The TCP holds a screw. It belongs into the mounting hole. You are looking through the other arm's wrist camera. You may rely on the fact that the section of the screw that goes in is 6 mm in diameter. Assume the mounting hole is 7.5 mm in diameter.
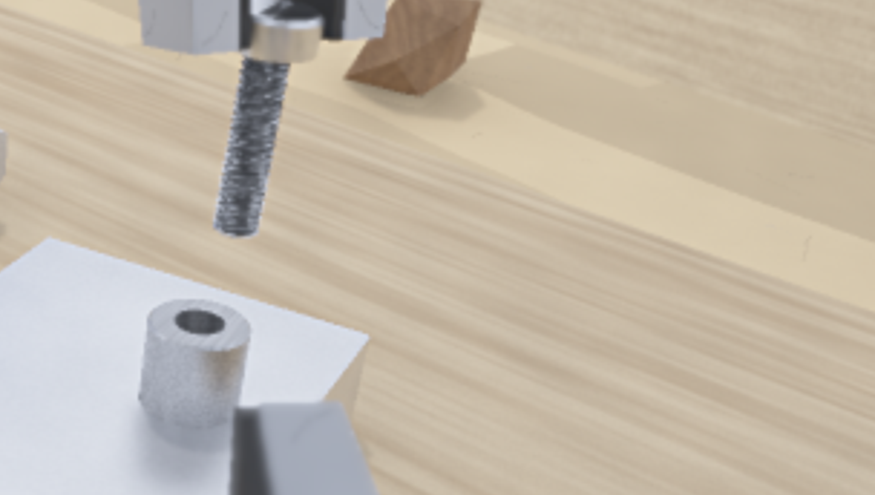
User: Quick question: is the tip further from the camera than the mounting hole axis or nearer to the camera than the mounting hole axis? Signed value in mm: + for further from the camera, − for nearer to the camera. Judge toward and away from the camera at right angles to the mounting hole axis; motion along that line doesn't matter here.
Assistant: -14.7

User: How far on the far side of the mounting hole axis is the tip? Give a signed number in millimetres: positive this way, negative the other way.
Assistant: -14.7

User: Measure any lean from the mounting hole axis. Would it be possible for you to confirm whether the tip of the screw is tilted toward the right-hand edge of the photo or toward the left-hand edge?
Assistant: It is tilted toward the left-hand edge.

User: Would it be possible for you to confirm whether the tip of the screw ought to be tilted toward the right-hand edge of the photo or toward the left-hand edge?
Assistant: It ought to be tilted toward the right-hand edge.
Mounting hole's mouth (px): (199, 322)
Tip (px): (235, 230)
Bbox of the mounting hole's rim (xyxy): [173, 309, 225, 335]
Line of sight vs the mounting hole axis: 62°
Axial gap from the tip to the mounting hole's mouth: 21.5 mm
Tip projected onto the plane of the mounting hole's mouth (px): (213, 376)
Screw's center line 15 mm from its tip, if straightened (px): (251, 115)
